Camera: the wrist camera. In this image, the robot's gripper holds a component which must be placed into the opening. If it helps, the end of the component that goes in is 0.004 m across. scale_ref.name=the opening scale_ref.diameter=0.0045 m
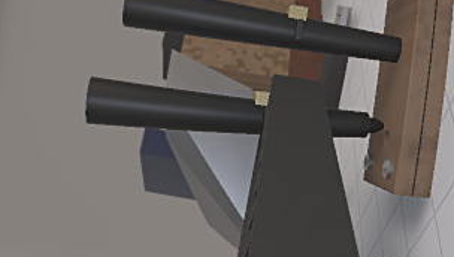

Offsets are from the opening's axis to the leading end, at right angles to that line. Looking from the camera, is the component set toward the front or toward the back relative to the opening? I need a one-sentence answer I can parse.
It is set toward the back.
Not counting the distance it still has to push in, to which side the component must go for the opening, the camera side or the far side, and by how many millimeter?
To the camera side, 4 mm.
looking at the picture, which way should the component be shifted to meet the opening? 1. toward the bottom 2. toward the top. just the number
1
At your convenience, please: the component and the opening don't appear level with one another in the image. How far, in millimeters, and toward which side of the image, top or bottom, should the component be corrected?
Toward the bottom, 3 mm
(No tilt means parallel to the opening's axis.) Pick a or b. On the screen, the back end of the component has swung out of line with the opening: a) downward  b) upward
a
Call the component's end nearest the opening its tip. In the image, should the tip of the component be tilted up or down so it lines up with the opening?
down
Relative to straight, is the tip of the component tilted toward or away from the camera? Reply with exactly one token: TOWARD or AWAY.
AWAY
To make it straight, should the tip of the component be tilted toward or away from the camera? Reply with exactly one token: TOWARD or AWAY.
TOWARD
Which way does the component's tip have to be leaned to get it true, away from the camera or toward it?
Toward
